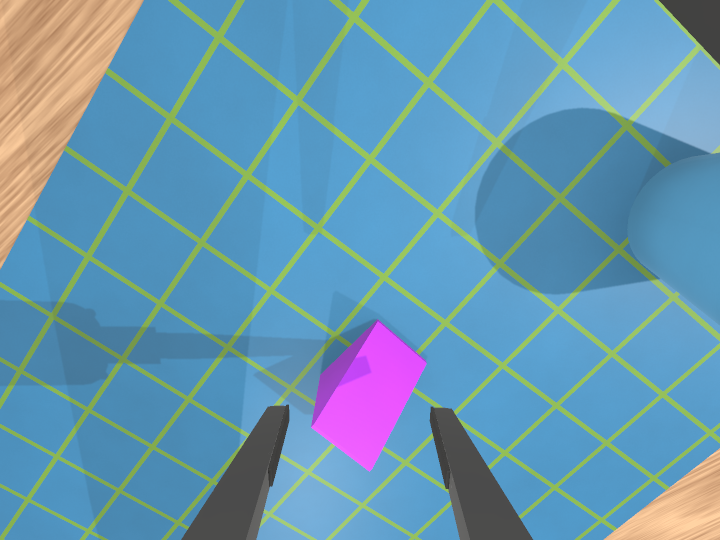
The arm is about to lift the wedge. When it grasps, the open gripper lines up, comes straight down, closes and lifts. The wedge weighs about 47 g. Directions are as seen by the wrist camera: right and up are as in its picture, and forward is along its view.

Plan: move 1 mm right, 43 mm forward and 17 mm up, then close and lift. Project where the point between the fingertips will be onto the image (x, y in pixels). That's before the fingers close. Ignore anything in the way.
[360, 355]

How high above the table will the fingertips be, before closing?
15 mm

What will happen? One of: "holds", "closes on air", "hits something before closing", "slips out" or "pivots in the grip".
slips out

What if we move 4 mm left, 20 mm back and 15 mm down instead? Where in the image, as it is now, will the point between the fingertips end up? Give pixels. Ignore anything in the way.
[349, 468]

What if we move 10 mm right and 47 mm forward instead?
[378, 383]

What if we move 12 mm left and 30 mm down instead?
[333, 480]

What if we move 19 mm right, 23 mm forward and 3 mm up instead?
[397, 390]

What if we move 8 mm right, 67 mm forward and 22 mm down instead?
[372, 410]

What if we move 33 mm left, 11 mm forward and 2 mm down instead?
[290, 409]

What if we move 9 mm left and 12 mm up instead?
[339, 385]
